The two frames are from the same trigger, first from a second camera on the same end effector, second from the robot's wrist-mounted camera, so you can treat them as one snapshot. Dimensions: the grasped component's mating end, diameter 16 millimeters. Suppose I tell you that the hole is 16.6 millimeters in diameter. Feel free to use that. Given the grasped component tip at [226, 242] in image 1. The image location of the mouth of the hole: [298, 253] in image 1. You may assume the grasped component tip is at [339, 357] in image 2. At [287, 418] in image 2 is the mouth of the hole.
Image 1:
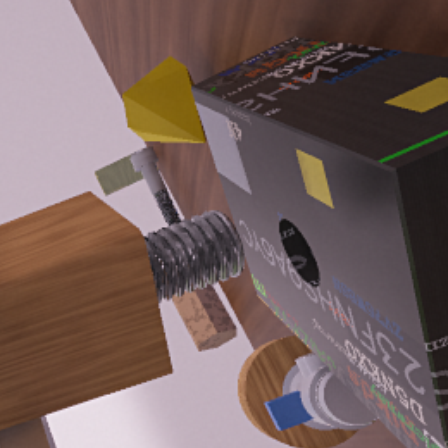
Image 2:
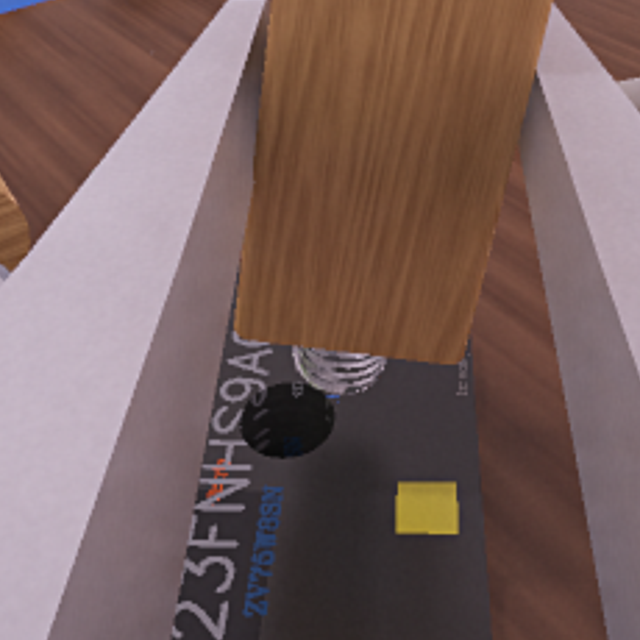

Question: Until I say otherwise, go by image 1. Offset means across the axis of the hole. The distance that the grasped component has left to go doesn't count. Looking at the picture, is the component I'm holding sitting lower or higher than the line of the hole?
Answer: higher
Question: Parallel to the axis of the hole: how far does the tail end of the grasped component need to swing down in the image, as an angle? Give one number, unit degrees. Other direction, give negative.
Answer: 3.4
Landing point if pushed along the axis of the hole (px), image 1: [286, 216]
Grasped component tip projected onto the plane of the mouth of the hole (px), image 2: [340, 416]
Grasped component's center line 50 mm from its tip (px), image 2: [379, 130]
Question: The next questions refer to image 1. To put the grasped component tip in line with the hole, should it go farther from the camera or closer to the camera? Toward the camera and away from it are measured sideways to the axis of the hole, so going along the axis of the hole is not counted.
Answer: Farther
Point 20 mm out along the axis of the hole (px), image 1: [210, 289]
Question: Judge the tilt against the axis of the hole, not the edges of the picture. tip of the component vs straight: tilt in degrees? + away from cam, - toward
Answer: +10.7°
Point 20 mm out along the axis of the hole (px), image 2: [282, 330]
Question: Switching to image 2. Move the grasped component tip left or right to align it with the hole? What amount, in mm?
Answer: Left, 9 mm
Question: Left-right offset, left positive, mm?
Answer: -9 mm
